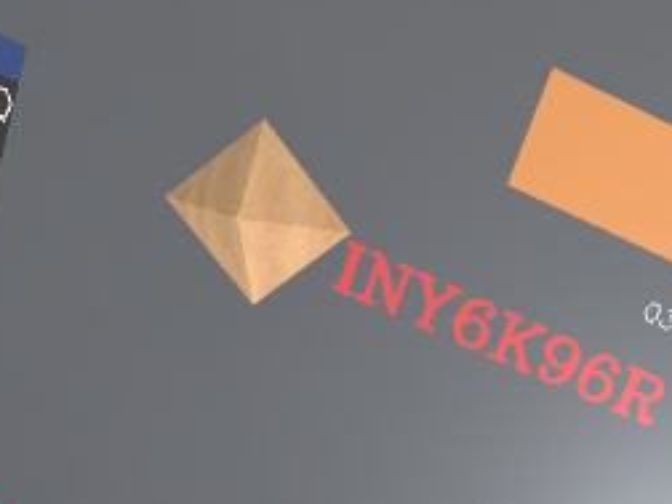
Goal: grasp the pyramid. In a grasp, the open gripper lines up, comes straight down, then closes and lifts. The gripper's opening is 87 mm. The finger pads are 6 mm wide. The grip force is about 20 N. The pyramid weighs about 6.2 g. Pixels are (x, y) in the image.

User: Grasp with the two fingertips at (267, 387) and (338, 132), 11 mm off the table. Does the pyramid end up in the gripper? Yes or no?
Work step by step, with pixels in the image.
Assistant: Way in: clear.
Between the pads: nothing. They close 4 mm short of it.
Answer: No
